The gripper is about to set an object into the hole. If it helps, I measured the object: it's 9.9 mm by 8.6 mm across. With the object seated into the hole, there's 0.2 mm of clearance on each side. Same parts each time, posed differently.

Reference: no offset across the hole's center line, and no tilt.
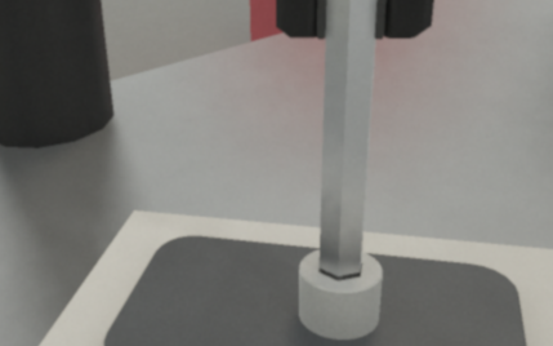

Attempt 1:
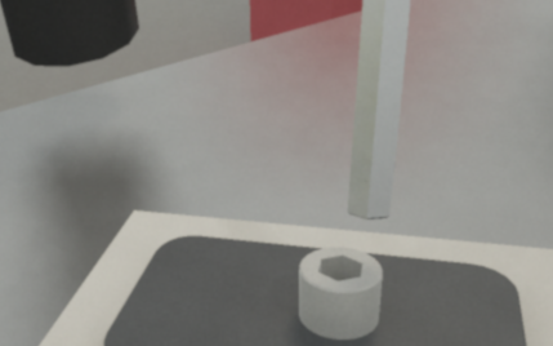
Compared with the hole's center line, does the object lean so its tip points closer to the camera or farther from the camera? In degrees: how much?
10° closer
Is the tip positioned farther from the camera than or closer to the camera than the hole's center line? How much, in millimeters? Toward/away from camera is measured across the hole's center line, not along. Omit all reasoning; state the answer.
5 mm farther
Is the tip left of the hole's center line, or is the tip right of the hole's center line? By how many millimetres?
5 mm right
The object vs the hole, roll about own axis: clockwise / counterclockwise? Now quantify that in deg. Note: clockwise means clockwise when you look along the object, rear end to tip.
1° clockwise
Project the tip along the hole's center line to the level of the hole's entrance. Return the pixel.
(366,256)

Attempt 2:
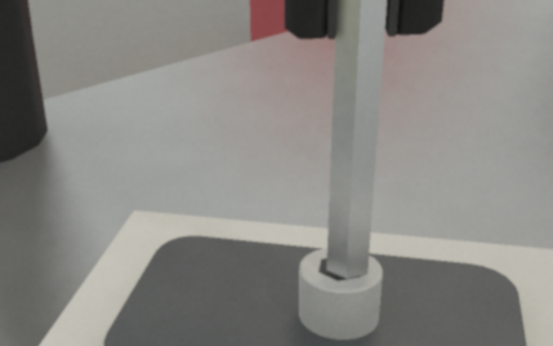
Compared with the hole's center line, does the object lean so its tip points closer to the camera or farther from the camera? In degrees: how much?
2° closer
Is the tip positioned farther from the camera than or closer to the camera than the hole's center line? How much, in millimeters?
0 mm
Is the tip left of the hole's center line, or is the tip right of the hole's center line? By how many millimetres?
2 mm right
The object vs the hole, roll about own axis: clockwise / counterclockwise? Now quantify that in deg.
2° counterclockwise
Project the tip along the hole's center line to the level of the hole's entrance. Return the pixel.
(347,269)

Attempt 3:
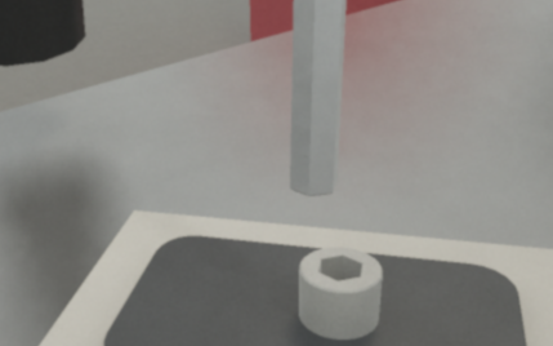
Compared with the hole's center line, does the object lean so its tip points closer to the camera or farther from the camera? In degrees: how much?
5° closer
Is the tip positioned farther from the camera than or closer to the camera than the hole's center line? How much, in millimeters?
3 mm closer
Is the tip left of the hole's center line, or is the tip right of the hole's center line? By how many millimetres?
6 mm left
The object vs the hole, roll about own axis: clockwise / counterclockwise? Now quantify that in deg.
3° clockwise
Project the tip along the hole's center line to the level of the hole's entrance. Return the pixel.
(311,273)

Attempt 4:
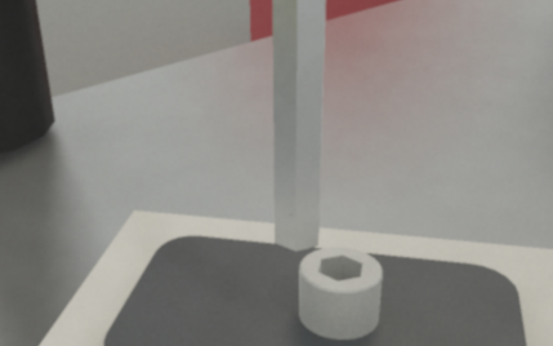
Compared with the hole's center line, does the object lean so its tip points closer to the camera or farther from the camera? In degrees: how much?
0°
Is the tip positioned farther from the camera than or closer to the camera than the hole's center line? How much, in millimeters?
9 mm closer
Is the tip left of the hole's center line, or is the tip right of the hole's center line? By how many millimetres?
9 mm left
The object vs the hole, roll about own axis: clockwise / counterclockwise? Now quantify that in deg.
5° counterclockwise
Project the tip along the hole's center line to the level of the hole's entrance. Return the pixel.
(296,289)
